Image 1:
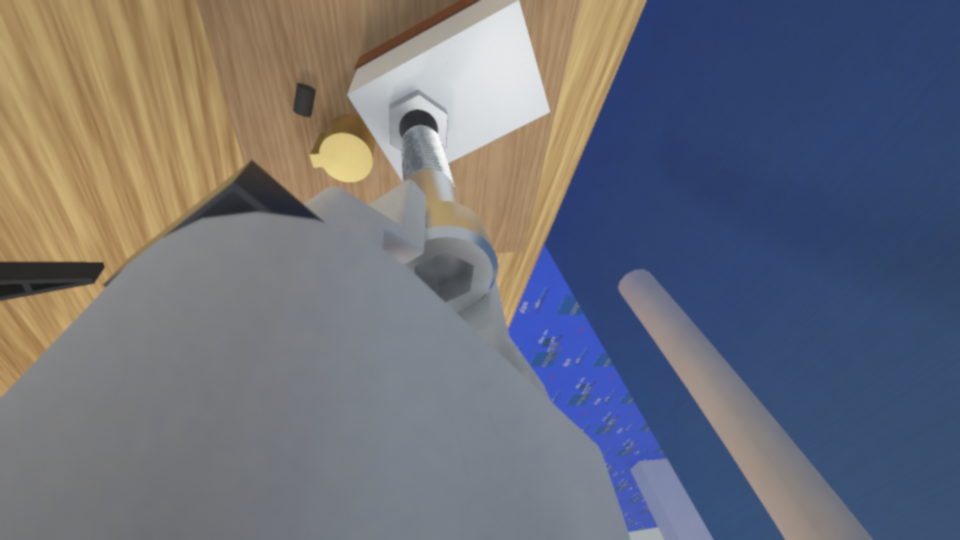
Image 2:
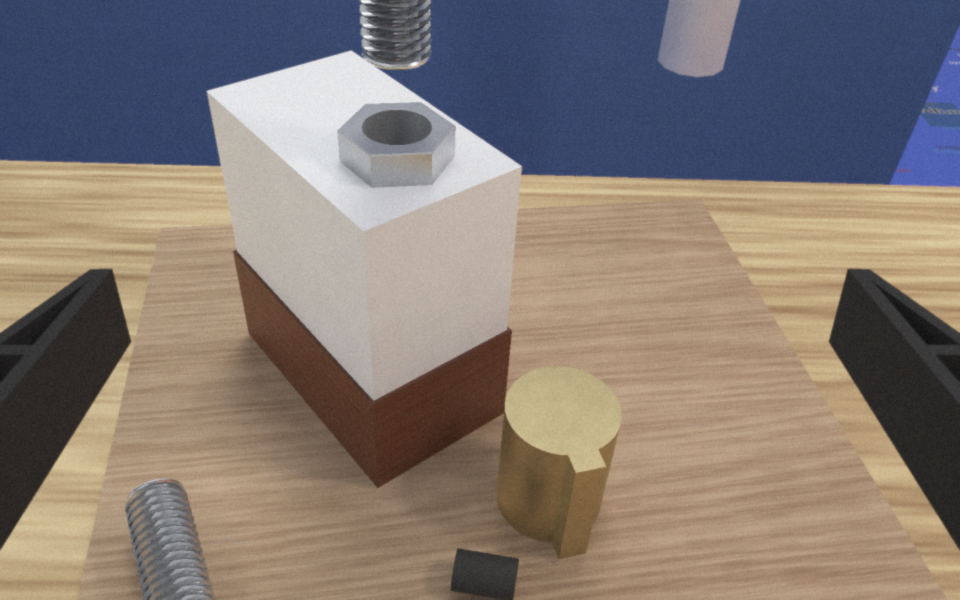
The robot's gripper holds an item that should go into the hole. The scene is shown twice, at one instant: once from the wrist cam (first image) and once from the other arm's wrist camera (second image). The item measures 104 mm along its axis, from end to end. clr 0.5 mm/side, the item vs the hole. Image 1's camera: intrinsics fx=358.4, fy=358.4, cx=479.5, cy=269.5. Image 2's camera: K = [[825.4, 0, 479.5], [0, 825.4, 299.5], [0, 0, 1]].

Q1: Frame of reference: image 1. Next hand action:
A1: It's lined up and straight, so push it straight in.
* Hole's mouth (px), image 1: (418, 129)
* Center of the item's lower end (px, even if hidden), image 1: (421, 145)
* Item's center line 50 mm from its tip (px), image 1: (429, 190)
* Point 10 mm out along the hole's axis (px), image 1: (419, 135)
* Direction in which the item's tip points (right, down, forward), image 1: [-0.18, -0.61, 0.77]
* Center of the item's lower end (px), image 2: (396, 55)
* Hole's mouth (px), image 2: (397, 126)
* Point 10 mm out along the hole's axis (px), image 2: (396, 96)
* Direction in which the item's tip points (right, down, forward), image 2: [-0.04, 0.75, 0.66]
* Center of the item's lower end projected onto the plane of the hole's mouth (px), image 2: (398, 126)
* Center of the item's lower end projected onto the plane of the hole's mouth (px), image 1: (418, 130)
